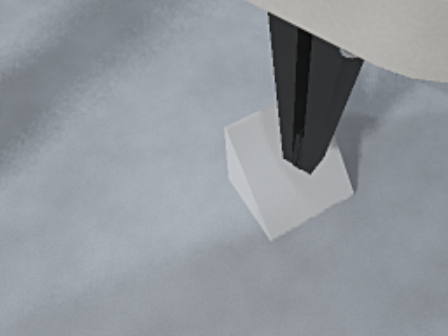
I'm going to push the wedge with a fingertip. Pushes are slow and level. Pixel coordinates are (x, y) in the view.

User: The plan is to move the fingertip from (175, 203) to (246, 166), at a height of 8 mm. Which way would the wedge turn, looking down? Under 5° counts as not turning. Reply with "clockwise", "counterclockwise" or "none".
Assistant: clockwise
